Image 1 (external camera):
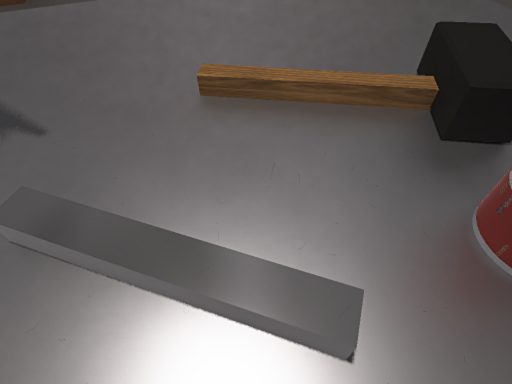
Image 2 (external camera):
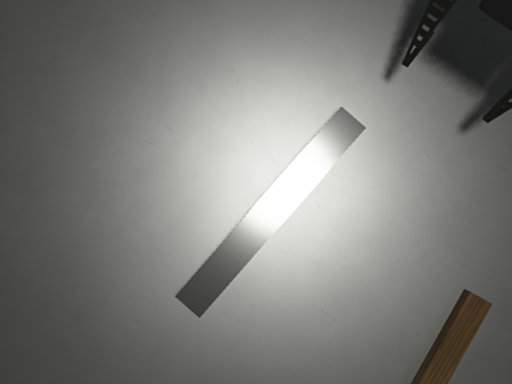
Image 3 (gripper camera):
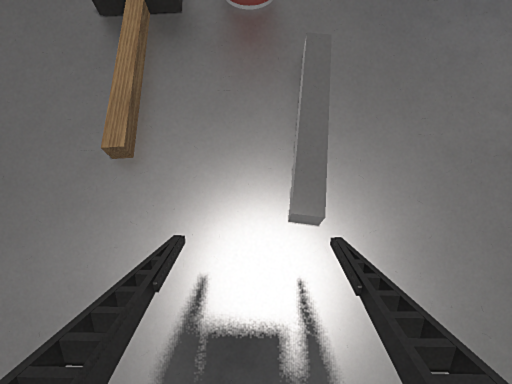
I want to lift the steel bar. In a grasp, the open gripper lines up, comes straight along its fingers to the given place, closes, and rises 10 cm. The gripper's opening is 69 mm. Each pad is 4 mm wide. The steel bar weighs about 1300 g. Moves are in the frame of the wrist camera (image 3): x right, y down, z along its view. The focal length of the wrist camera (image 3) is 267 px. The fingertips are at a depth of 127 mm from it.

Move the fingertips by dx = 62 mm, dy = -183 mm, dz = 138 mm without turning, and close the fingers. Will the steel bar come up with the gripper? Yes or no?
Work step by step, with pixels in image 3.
Open fingertips: (284, 30) and (354, 31)
Their height above the table: 57 mm
Way in: clear.
Between the pads: nothing. They close 40 mm short of it.
Answer: No

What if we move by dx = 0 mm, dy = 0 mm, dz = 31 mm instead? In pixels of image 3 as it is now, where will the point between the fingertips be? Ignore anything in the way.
(257, 230)

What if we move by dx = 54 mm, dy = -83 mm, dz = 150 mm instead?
(308, 134)
